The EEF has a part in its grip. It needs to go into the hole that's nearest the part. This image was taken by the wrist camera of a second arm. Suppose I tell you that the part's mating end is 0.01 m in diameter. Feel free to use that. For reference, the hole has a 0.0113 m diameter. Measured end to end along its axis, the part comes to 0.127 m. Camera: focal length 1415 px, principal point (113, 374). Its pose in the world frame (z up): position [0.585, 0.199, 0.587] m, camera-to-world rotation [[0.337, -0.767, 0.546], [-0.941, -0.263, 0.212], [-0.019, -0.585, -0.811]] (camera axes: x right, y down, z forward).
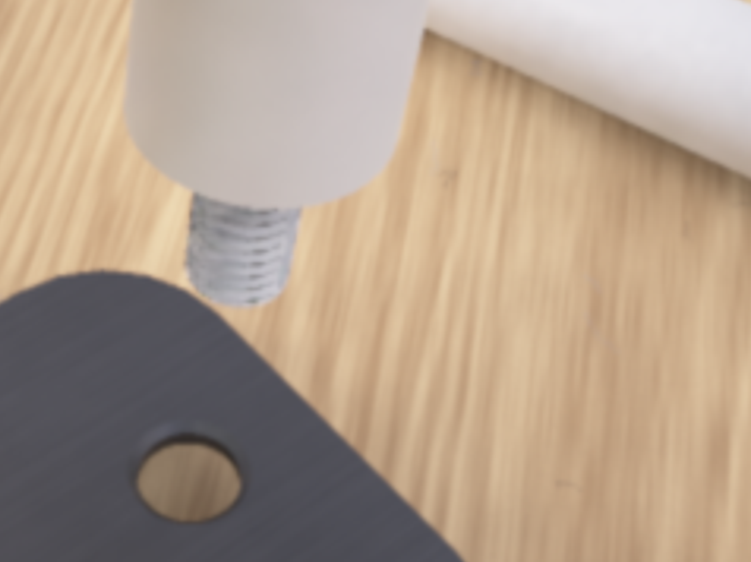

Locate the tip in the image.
(236, 271)
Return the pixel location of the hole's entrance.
(189, 470)
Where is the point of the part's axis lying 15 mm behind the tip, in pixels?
(255, 150)
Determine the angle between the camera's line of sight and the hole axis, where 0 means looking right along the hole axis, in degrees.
32
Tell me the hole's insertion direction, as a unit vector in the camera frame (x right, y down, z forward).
[0.02, 0.59, 0.81]
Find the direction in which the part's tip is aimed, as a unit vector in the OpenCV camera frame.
[-0.04, 0.63, 0.77]
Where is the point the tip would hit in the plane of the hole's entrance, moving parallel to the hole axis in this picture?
(222, 442)
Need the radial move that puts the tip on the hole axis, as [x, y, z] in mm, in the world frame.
[-4.6, 2.3, 0.0]
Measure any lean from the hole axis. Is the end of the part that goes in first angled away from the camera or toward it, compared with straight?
toward
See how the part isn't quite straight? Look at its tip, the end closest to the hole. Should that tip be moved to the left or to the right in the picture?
Right
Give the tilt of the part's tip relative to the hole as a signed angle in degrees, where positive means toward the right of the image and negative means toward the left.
-3°
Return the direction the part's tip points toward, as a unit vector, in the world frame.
[-0.08, 0.03, -1.00]
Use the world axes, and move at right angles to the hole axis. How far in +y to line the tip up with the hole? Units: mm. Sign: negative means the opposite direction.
2
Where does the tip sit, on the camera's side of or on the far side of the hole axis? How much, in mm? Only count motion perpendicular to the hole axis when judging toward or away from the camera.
4 mm to the far side
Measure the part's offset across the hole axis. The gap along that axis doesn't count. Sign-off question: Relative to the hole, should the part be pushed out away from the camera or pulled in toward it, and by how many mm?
In toward the camera, 4 mm
